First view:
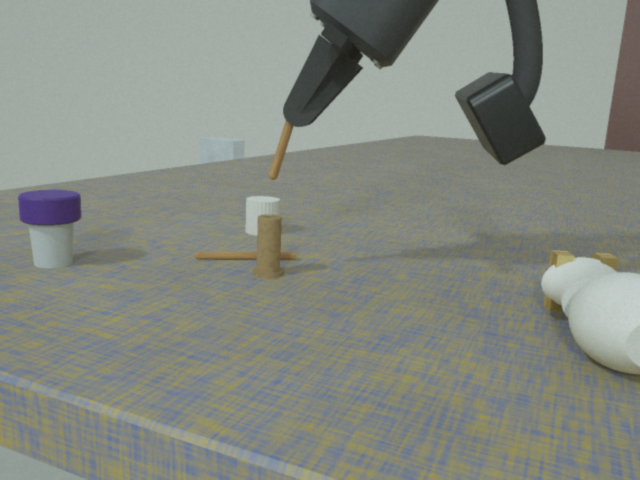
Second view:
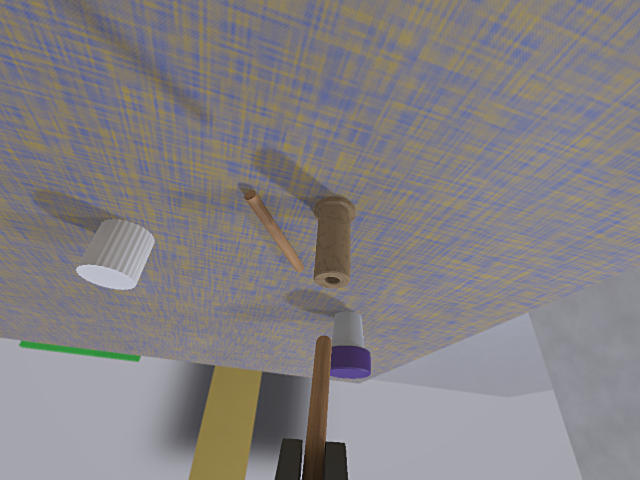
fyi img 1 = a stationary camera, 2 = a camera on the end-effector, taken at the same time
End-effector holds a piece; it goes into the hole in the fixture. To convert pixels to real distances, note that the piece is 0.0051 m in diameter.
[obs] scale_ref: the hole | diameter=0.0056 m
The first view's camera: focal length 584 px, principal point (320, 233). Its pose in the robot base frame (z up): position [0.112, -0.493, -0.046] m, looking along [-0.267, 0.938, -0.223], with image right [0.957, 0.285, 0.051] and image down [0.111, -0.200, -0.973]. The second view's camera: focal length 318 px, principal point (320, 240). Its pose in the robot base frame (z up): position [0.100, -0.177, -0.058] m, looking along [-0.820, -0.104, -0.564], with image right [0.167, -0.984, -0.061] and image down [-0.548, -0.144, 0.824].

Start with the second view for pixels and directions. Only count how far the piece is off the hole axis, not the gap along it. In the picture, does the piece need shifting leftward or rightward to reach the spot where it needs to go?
It needs shifting rightward.
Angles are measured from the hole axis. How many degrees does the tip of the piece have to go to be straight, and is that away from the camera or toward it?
16°, toward the camera
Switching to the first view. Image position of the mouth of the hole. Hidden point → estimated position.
(269, 216)
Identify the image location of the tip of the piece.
(271, 179)
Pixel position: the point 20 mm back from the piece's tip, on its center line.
(282, 144)
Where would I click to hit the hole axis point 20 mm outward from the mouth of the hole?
(271, 180)
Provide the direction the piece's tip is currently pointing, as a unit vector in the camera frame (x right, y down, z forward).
[-0.32, 0.92, 0.22]
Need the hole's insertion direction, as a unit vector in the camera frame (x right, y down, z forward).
[-0.05, 0.97, 0.22]
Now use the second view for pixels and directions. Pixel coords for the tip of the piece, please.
(324, 336)
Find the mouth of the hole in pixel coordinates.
(331, 280)
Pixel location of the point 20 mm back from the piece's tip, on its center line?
(319, 399)
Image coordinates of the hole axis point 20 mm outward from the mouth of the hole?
(329, 335)
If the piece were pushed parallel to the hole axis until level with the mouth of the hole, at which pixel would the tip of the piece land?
(327, 280)
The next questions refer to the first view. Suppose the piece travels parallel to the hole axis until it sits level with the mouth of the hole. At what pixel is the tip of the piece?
(270, 216)
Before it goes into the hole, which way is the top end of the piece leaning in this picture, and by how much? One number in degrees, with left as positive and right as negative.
-16°
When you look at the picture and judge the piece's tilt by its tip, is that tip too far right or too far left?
The tip is too far left.
